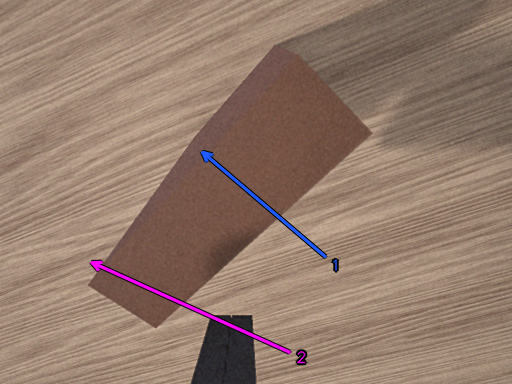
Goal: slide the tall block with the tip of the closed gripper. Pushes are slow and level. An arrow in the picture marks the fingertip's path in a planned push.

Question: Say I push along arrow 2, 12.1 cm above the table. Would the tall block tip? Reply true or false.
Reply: true
